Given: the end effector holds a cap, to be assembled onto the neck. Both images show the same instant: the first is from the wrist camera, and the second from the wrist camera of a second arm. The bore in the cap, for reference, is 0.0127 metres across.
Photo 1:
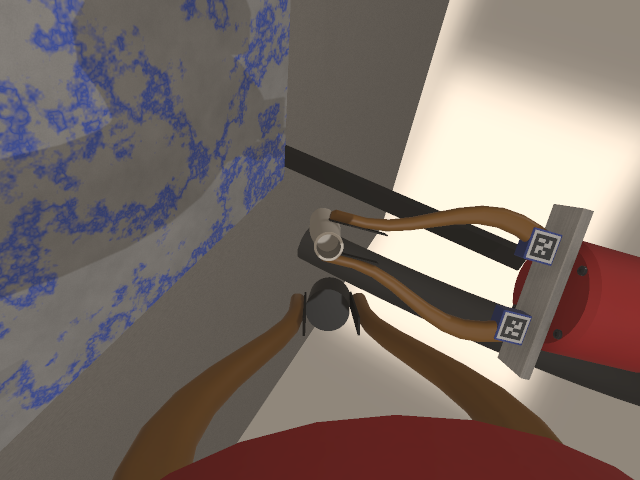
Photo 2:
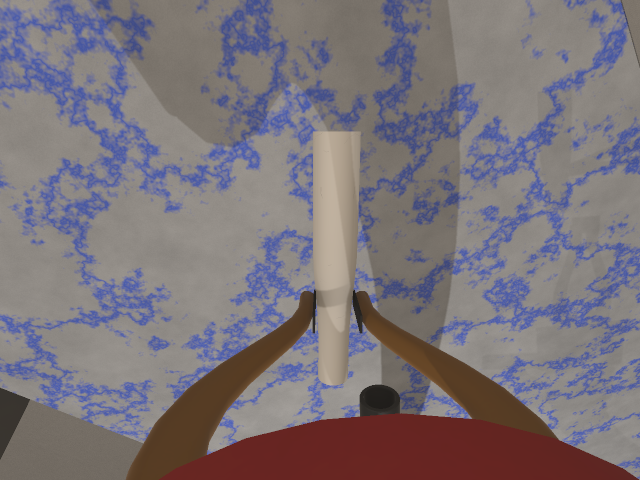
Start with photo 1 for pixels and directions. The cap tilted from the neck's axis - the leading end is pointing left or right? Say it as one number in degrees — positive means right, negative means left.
6
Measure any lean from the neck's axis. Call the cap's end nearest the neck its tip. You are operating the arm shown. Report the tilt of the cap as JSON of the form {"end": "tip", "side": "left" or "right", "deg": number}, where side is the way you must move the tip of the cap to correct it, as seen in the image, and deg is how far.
{"end": "tip", "side": "left", "deg": 6}
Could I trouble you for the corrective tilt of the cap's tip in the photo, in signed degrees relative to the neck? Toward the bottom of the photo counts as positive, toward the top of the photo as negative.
+2°
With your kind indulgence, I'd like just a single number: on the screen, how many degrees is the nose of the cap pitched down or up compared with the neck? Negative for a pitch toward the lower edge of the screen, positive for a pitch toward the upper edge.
+2°
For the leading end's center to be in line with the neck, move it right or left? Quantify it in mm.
0.3 mm left
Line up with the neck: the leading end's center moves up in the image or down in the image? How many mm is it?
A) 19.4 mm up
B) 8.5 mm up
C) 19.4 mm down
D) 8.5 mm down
A
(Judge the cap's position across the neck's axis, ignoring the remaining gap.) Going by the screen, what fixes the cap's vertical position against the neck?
Bring it higher
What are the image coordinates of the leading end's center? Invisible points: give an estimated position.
(329, 296)
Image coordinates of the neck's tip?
(328, 246)
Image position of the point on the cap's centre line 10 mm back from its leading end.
(328, 304)
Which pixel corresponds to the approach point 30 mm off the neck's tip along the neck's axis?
(332, 261)
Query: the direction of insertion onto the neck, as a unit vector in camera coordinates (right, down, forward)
[-0.02, -0.15, 0.99]
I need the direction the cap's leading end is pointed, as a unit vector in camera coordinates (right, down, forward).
[0.08, -0.20, 0.98]
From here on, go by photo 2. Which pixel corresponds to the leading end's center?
(379, 397)
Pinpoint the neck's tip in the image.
(332, 377)
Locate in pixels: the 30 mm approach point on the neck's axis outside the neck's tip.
(332, 438)
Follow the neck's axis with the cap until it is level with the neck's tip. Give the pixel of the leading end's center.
(380, 385)
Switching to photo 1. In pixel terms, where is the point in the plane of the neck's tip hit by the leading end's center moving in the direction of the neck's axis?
(329, 292)
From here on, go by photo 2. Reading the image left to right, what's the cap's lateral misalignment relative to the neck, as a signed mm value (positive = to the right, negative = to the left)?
+19.1 mm
